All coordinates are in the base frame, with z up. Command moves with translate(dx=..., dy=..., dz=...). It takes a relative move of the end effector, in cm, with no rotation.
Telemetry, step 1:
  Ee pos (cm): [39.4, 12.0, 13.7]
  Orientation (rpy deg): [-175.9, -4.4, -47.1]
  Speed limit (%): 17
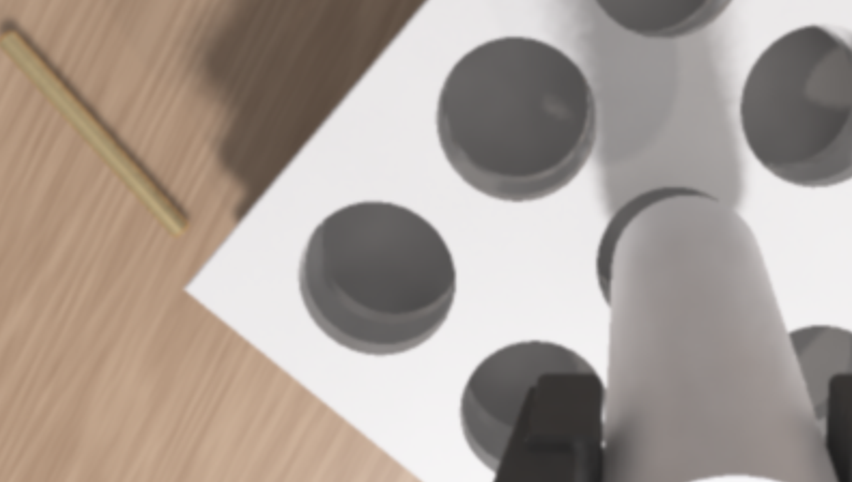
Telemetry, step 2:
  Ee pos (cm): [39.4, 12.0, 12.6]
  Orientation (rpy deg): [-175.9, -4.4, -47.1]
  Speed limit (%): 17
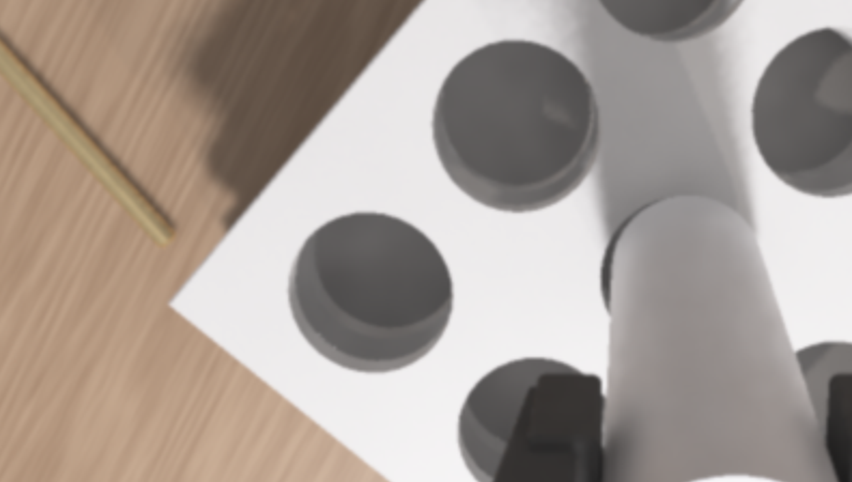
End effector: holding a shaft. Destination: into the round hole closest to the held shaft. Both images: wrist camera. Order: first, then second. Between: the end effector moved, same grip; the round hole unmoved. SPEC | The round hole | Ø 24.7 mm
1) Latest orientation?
[-175.9, -4.4, -47.1]
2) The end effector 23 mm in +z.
translate(dx=0.0, dy=0.0, dz=2.3)
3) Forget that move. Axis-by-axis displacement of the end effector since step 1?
[0.0, 0.0, -1.1]
